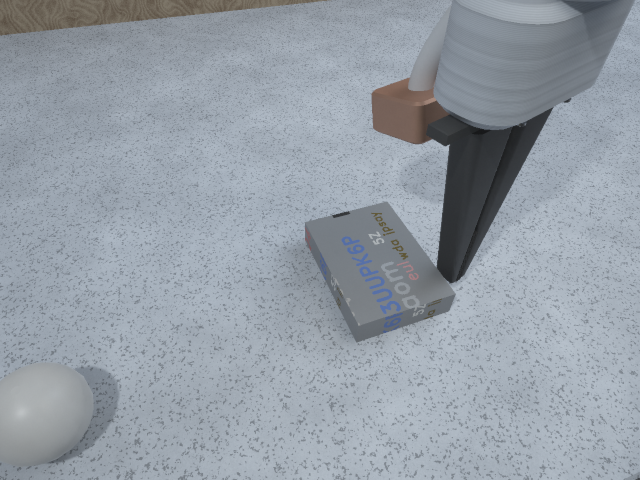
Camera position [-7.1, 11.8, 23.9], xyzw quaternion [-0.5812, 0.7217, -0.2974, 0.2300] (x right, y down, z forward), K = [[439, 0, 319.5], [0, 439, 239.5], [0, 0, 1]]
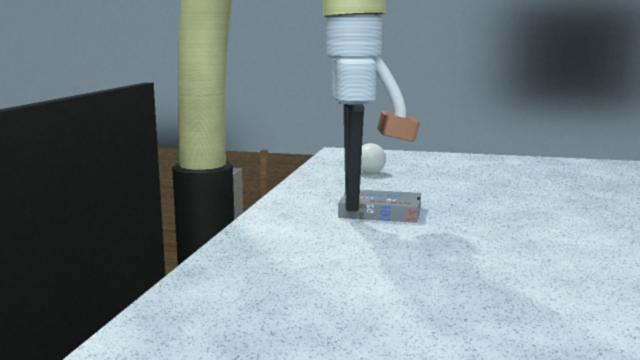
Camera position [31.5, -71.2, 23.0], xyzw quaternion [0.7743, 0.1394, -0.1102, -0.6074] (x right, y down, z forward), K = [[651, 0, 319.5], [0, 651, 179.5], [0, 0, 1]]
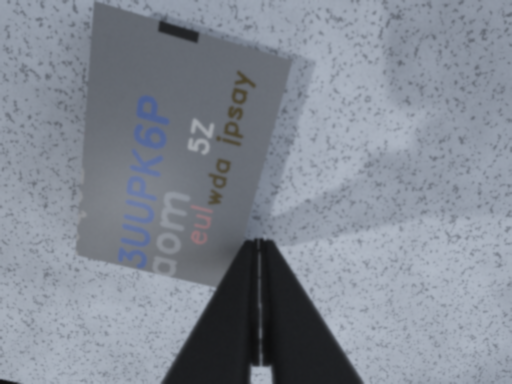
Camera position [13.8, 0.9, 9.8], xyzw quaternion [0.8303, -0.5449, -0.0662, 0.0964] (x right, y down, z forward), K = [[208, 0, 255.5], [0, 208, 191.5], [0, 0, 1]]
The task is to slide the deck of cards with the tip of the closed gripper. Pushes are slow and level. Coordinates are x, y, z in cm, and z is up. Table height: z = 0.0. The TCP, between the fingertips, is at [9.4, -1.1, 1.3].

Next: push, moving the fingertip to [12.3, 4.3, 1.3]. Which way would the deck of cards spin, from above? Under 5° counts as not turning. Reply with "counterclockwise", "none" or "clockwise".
none
